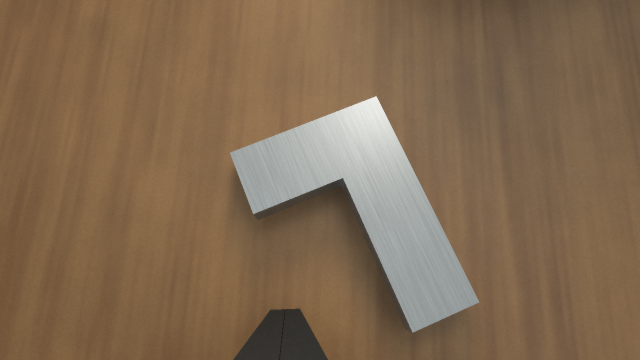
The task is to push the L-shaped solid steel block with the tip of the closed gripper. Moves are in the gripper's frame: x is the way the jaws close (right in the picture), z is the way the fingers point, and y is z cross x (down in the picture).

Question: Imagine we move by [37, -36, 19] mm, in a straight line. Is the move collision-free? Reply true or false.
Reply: false
